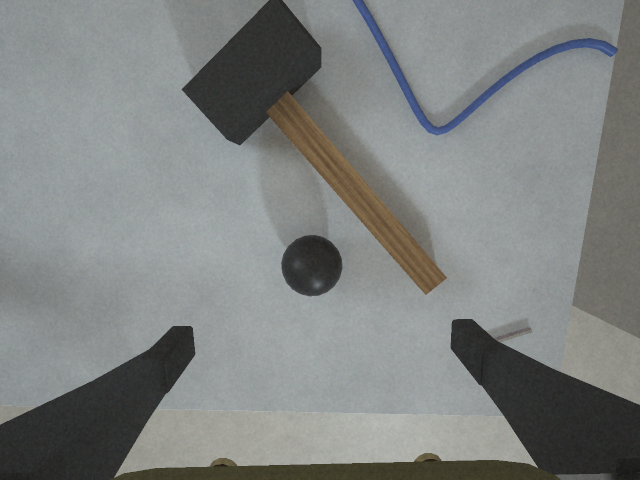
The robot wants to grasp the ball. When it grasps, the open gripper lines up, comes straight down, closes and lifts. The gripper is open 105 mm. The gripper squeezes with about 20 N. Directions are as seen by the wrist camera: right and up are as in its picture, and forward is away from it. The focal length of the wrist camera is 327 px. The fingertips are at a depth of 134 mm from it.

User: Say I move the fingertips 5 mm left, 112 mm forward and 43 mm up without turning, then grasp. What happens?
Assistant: It slips out as the fingers close.

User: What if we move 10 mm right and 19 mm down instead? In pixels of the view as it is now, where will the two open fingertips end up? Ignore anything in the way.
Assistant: (218, 388) and (474, 381)

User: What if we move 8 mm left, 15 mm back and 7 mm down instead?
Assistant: (156, 372) and (445, 365)

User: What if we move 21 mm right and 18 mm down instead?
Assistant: (246, 384) and (502, 378)
